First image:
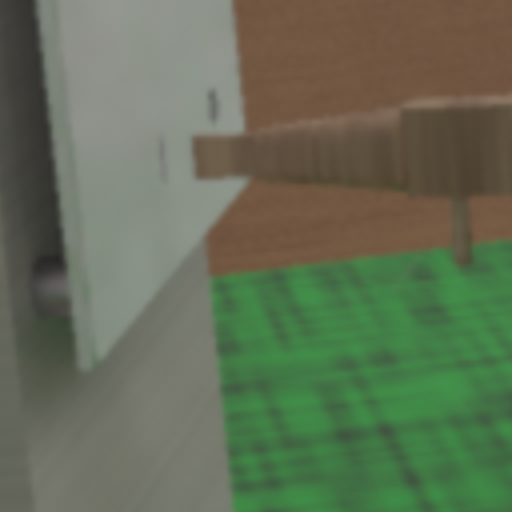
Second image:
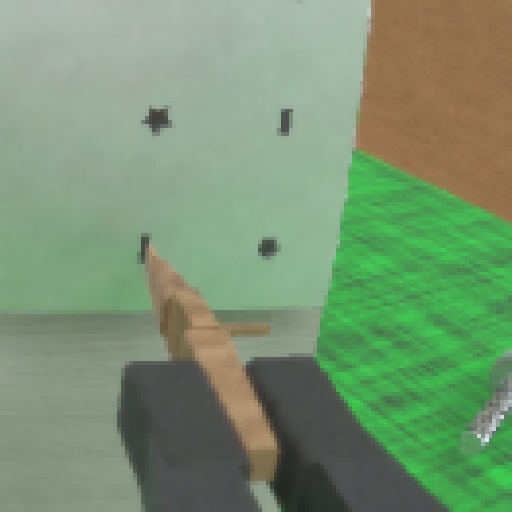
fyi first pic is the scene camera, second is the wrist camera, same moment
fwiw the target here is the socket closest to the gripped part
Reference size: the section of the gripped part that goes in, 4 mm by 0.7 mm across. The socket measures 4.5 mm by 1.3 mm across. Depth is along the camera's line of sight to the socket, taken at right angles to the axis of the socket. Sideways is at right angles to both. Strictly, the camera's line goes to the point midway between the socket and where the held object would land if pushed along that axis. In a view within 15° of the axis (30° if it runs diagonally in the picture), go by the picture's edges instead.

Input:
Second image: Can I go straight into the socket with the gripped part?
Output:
Yes. It's lined up and straight, so guide it straight in.
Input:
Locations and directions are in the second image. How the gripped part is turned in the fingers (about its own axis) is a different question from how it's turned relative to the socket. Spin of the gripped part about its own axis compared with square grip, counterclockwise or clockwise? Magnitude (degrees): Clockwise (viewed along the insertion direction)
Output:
Can't tell exactly from this view: somewhere between 22° clockwise and 8° counterclockwise. A closer look or another angle would help.
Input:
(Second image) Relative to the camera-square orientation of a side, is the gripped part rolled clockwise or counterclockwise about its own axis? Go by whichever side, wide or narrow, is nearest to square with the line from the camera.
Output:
clockwise
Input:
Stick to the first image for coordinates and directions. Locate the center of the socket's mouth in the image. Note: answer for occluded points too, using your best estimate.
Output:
(162, 158)
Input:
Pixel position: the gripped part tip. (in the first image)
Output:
(193, 157)
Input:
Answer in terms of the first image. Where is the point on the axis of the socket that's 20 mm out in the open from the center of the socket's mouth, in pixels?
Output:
(383, 150)
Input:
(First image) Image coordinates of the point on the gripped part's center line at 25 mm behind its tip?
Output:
(473, 146)
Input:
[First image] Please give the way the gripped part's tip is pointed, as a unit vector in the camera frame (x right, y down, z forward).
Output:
[-0.97, 0.05, 0.25]
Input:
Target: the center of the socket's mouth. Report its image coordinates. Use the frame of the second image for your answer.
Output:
(144, 249)
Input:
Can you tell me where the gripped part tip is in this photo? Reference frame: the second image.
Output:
(148, 256)
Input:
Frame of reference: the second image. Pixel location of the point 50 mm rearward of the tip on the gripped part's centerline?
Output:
(251, 449)
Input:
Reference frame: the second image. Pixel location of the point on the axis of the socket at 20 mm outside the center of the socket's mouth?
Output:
(177, 310)
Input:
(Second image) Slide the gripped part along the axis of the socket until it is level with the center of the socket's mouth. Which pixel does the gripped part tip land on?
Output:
(144, 249)
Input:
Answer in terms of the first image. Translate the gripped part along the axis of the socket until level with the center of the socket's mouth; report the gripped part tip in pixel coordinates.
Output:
(162, 158)
